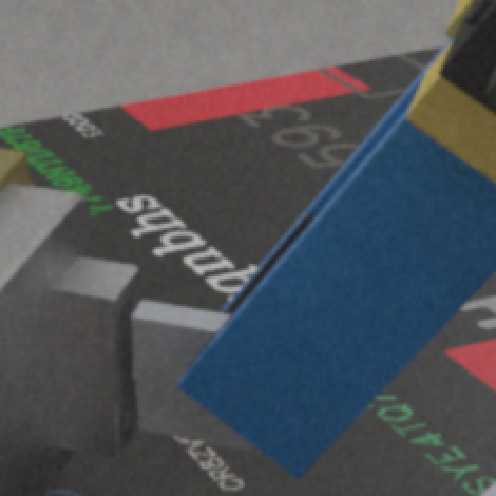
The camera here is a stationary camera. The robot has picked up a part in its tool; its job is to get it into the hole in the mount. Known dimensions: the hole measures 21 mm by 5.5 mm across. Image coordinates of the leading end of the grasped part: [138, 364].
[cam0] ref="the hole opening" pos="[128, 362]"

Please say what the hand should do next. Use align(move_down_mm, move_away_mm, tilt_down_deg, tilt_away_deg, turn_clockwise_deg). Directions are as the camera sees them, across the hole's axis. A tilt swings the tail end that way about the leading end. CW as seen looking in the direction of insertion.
align(-0.1, 0.1, 0, 0, 5)

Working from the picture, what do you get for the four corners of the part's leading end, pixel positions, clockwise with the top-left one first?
[140, 299], [147, 410], [137, 428], [129, 316]

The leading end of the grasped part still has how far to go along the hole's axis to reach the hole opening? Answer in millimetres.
2 mm

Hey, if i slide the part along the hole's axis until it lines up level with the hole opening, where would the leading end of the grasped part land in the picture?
[128, 362]

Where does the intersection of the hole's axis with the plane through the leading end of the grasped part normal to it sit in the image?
[138, 364]
